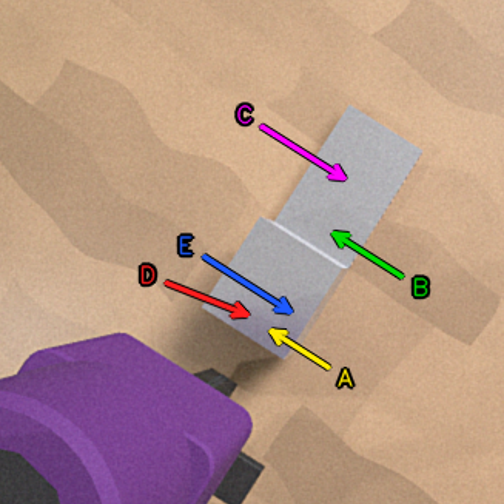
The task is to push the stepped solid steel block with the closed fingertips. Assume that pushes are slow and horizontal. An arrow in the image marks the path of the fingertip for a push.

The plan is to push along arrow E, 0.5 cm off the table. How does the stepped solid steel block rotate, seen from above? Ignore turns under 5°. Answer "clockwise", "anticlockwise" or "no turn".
anticlockwise
